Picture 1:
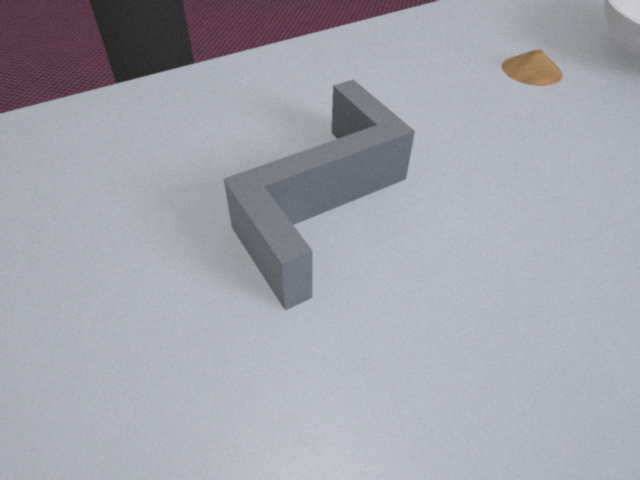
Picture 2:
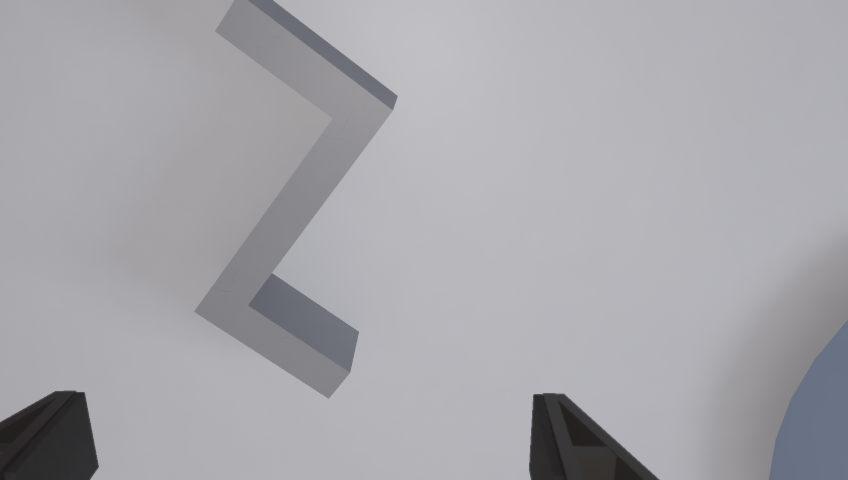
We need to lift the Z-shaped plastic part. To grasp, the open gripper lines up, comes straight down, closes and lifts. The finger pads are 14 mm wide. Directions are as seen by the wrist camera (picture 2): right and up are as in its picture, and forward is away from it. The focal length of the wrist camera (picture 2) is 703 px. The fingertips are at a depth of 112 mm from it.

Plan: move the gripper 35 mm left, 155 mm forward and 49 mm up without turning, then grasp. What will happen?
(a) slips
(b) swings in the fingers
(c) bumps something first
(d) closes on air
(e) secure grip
e
